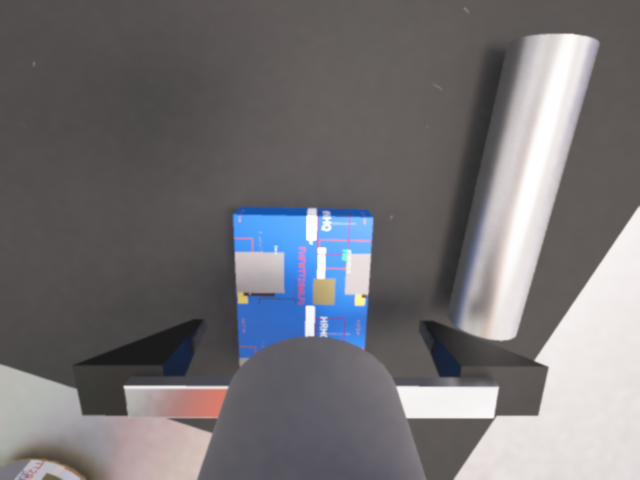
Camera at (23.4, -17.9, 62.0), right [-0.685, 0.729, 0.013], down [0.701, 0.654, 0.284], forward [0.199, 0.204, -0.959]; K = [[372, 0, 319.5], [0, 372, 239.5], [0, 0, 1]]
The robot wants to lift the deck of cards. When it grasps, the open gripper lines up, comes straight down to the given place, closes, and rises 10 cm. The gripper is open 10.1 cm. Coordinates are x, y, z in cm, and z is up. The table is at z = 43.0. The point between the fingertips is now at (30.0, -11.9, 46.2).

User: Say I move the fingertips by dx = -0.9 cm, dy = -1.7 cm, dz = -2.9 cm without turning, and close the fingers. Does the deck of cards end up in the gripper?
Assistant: Yes

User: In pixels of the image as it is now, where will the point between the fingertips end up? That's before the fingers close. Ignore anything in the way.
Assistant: (301, 267)

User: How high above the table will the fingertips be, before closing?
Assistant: 0.2 cm

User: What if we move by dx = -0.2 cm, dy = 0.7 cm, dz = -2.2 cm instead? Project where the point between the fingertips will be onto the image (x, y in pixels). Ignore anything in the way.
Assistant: (324, 309)

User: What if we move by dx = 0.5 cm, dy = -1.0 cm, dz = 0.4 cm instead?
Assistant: (289, 323)

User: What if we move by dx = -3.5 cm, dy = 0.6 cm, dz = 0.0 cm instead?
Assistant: (373, 282)
